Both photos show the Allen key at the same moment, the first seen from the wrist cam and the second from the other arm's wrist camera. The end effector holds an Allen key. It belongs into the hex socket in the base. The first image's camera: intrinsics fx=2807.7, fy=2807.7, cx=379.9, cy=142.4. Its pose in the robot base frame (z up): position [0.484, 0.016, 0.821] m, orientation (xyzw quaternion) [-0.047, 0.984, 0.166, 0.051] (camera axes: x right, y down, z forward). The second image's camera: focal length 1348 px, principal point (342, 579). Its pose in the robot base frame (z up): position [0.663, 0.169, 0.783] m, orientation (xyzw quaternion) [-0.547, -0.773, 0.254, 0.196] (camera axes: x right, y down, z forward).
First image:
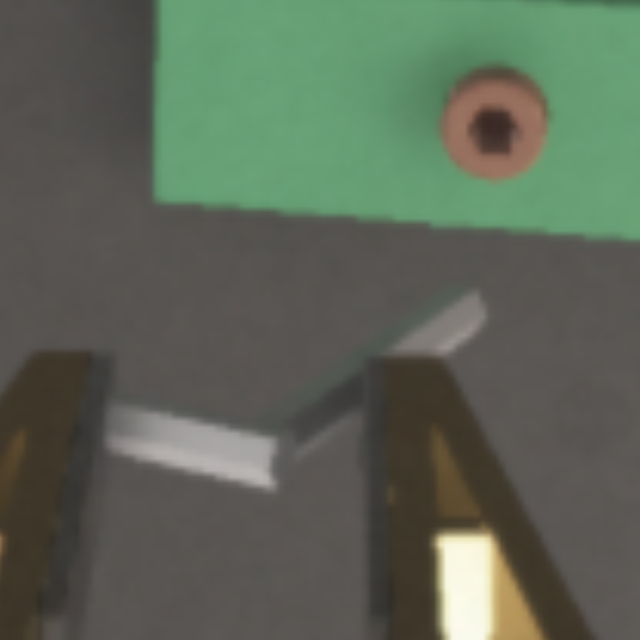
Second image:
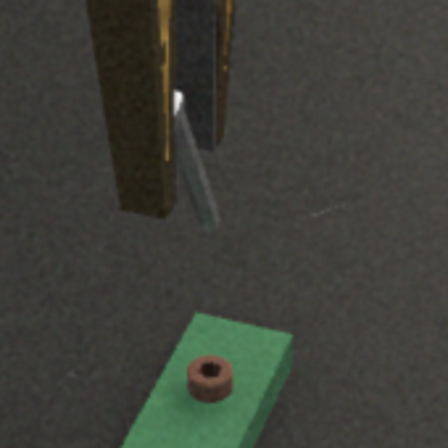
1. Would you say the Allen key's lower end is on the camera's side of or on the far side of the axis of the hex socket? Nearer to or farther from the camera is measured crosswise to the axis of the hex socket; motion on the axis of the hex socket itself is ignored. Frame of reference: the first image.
Far side
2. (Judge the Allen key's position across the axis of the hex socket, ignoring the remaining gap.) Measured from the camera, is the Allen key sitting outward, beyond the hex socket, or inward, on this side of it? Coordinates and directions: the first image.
Outward
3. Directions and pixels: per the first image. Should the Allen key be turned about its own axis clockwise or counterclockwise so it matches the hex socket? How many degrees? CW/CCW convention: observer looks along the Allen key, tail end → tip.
Hard to tell from this view: somewhere between 28° clockwise and 6° counterclockwise. I'd look again from closer, or from another side.
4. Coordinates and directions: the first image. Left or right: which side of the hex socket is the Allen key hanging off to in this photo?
right
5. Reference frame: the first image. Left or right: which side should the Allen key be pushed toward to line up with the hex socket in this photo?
left
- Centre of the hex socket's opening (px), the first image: (492, 132)
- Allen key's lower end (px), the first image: (464, 307)
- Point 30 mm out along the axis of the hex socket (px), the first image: (459, 265)
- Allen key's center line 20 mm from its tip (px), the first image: (332, 400)
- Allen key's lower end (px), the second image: (210, 223)
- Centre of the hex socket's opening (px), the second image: (209, 369)
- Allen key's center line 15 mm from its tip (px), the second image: (191, 169)
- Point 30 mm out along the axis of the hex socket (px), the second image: (200, 240)
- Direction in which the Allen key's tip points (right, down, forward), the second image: [0.11, 0.32, 0.94]
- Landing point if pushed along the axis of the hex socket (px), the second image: (219, 368)
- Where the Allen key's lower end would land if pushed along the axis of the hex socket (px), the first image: (500, 153)
